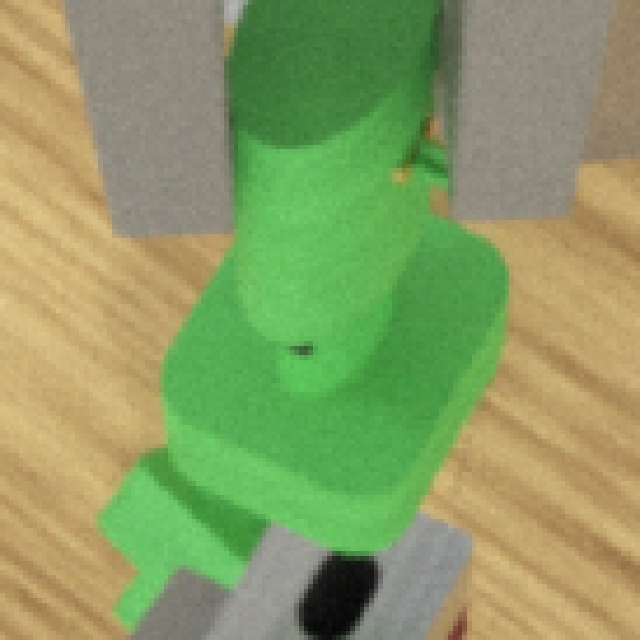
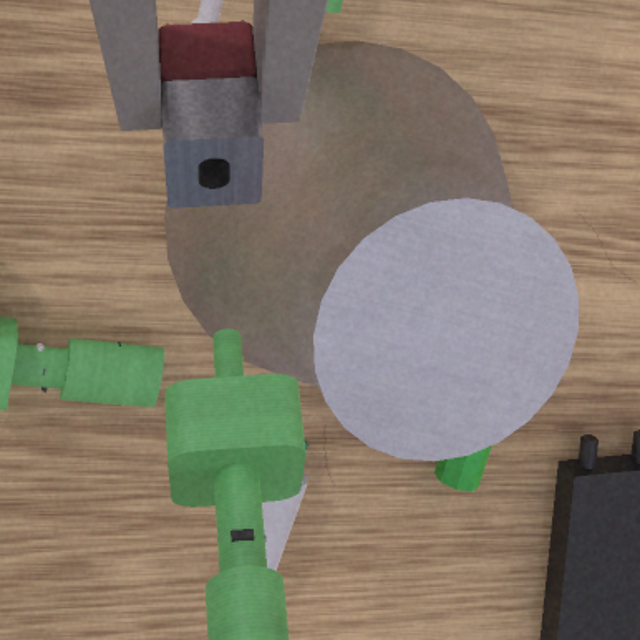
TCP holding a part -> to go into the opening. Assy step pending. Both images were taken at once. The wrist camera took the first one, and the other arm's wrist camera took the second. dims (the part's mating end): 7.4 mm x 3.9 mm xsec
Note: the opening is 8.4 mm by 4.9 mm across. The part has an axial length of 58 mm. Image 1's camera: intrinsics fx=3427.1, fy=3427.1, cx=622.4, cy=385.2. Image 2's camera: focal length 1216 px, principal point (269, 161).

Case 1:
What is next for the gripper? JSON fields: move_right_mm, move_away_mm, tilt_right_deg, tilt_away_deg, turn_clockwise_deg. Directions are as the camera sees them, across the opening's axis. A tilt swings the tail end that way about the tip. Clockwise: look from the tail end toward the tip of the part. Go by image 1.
{"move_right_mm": 0.1, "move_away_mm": 0.1, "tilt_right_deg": 0, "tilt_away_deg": 0, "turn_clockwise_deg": 0}

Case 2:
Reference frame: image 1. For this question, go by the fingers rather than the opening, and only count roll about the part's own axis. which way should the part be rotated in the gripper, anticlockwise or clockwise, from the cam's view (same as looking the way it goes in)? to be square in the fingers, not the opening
anticlockwise

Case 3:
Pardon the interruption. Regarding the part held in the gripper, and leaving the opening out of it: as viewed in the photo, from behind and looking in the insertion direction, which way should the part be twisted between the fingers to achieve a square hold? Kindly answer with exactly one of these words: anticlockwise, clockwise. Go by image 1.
anticlockwise
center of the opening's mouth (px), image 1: (338, 595)
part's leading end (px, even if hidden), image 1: (336, 450)
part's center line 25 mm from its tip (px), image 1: (336, 293)
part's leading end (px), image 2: (226, 340)
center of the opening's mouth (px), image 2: (214, 173)
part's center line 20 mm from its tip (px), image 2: (236, 478)
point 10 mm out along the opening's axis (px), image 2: (218, 229)
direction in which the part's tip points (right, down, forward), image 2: [-0.09, -0.82, 0.56]
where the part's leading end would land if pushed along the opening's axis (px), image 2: (214, 173)
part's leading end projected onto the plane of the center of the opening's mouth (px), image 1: (337, 596)
